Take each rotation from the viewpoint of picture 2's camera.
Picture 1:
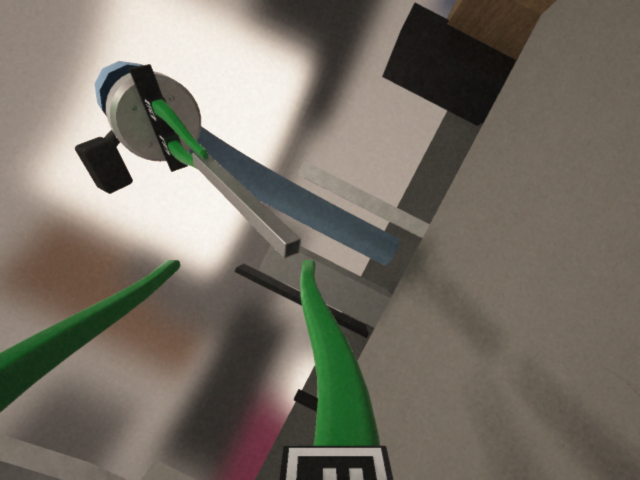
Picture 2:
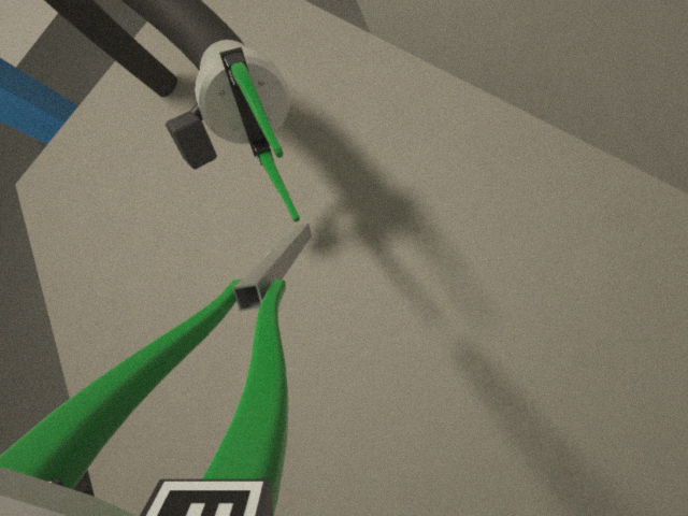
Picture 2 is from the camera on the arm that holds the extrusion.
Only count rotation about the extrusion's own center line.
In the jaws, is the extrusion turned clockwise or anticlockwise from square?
anticlockwise
